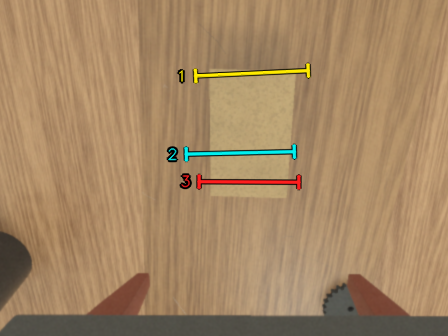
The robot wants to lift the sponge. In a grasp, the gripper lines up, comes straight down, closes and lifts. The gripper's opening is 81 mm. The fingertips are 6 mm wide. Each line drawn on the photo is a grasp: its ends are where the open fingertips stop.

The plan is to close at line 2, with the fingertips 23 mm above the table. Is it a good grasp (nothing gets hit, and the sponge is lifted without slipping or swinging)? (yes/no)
yes
